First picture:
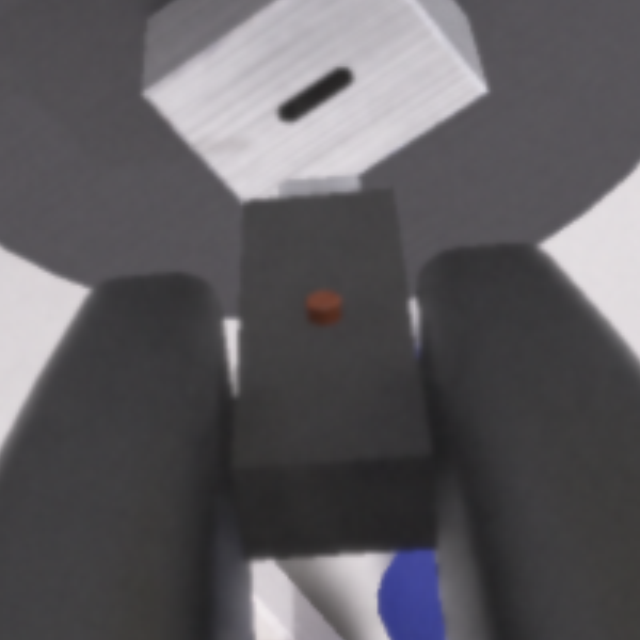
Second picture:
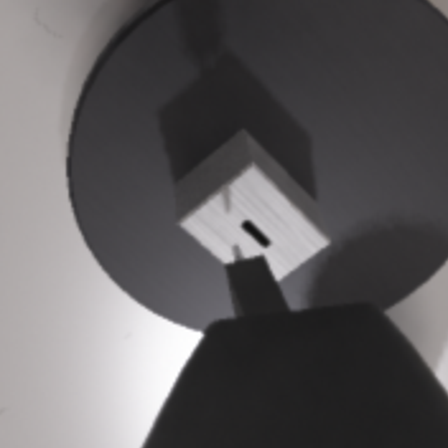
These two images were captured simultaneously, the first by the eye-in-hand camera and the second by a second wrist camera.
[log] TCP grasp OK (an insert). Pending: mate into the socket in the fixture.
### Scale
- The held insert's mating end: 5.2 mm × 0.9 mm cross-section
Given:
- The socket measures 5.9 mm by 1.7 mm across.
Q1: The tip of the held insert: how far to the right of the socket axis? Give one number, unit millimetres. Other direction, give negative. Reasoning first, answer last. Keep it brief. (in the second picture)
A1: Tip at [237, 259], socket at [256, 234]
Gap along the axis ≈ 5.7 mm
Pushed straight in, it lands at [233, 236]
Its miss has a component of 22.8 px to the left
Scale that way ≈ 7.05 px/mm
Offset = 22.8 / 7.05 = 3.2 mm
Answer: -3.2
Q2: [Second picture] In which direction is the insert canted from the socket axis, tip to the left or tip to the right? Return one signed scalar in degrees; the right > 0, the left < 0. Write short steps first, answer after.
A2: Tip at [237, 259]
10 mm back along its center line: [255, 300]
If it were straight, that would be at [245, 304]
The difference has a component of 9.7 px to the right
At about 7.98 px/mm, that's 9.7 / 7.98 = 1.2 mm
Its rear end leans asin(1.2 / 10) = 7° that way, so its tip points to the left
Answer: -7
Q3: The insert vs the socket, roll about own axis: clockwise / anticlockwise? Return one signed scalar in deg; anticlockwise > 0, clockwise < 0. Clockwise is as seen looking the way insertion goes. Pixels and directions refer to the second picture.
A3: -32
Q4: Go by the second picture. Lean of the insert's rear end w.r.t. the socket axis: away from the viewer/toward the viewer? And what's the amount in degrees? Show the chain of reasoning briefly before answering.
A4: Tip at [237, 259]
10 mm back along its center line: [255, 300]
If it were straight, that would be at [245, 304]
The difference has a component of 1.2 px toward the viewer
At about 6.21 px/mm, that's 1.2 / 6.21 = 0.2 mm
Its rear end leans asin(0.2 / 10) = 1° that way, so its tip points away from the viewer
Answer: 1° toward
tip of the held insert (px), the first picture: [319, 183]
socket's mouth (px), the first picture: [315, 95]
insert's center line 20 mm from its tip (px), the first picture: [327, 344]
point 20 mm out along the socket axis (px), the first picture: [333, 270]
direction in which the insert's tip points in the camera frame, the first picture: [0.03, -0.40, 0.92]
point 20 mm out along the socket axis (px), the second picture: [276, 322]
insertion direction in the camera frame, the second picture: [-0.12, -0.58, 0.81]
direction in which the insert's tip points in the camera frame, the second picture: [-0.24, -0.53, 0.81]
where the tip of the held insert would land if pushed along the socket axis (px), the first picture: [314, 138]
